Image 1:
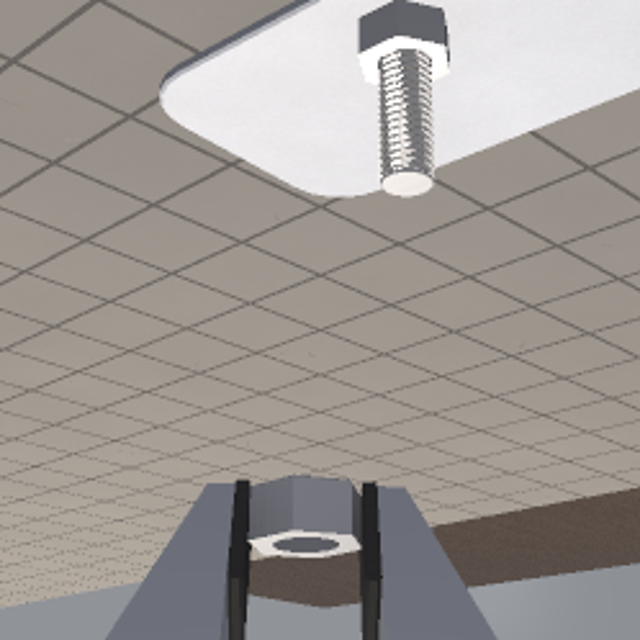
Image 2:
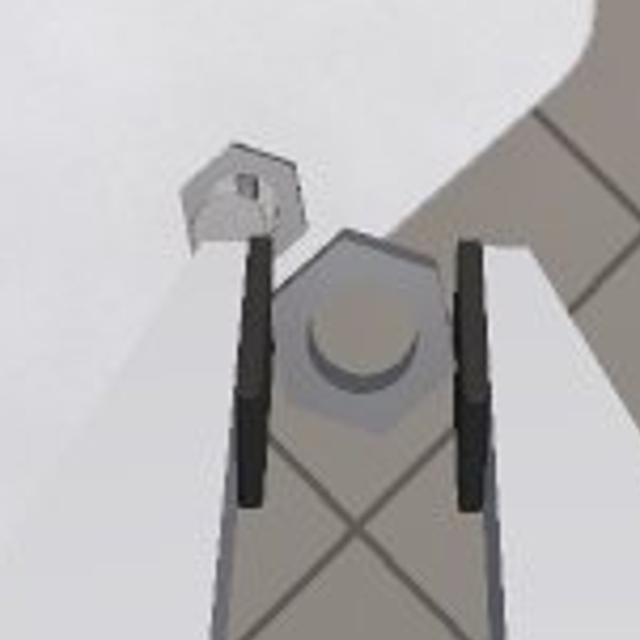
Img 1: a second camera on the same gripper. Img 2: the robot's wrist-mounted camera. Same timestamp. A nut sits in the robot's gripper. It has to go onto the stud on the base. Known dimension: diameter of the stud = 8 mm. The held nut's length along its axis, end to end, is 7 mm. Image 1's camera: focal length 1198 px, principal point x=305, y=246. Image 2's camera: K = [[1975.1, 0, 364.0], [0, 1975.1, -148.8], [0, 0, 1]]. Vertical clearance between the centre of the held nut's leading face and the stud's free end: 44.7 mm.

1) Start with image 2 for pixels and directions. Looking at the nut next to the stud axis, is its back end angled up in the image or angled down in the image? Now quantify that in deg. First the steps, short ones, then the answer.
Leading end at x=364, y=321
10 mm back along its center line: x=360, y=346
If it were straight, that would be at x=363, y=342
The difference has a component of 3.9 px down in the image
At about 14.06 px/mm, that's 3.9 / 14.06 = 0.3 mm
Its back end leans asin(0.3 / 10) = 2° that way, so its leading end points up in the image
So: down, 2°
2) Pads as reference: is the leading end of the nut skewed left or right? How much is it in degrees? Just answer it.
right, 1°
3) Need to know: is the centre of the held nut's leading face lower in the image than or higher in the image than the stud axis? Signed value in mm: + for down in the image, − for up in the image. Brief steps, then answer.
Leading end at x=364, y=321, stud at x=229, y=231
Gap along the axis ≈ 44.7 mm
Pushed straight on, it lands at x=365, y=252
Its miss has a component of 20.8 px down in the image
Scale that way ≈ 10.13 px/mm
Offset = 20.8 / 10.13 = 2.1 mm
So: +2.1
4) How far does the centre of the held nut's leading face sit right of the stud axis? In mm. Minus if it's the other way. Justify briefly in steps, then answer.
Leading end at x=364, y=321, stud at x=229, y=231
Gap along the axis ≈ 44.7 mm
Pushed straight on, it lands at x=365, y=252
Its miss has a component of 136.1 px right
Scale that way ≈ 10.0 px/mm
Offset = 136.1 / 10.0 = 13.6 mm
So: +13.6
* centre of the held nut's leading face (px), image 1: x=305, y=490
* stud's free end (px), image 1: x=407, y=184
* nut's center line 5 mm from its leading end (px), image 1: x=306, y=530
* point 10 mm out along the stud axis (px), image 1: x=408, y=247
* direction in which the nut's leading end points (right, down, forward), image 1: [0.00, -0.89, 0.46]
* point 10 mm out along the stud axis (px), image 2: x=221, y=242
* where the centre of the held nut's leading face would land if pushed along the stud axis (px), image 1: x=311, y=176
